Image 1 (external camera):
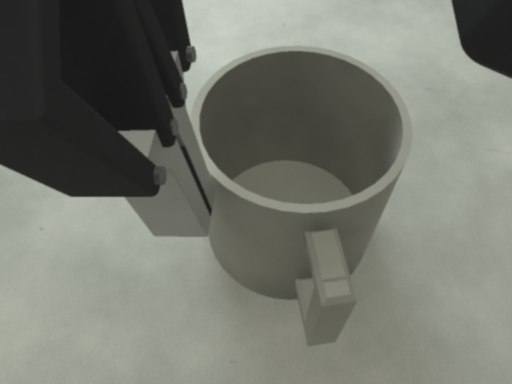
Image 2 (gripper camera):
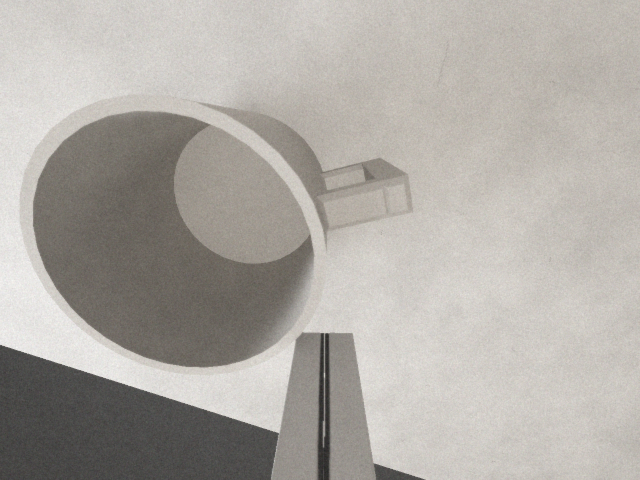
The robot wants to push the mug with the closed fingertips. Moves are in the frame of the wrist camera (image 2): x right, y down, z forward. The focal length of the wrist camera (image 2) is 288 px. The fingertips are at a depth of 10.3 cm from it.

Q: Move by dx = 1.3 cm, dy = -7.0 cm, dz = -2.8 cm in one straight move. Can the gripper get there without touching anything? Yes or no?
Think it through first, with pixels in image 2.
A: Path of the gripper's tip: [324, 351] to [374, 122]
Height above the table: 7.5 cm to 7.5 cm
After 0.4 cm, a finger hits the mug at [299, 322].
Answer: No

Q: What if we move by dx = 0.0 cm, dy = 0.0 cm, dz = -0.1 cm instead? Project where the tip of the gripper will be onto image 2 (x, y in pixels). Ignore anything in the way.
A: [324, 353]

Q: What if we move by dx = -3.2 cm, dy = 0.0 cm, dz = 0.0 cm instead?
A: [234, 351]

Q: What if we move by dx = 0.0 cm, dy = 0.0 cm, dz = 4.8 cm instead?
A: [323, 316]

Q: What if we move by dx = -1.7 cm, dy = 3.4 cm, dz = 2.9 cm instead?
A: [287, 401]
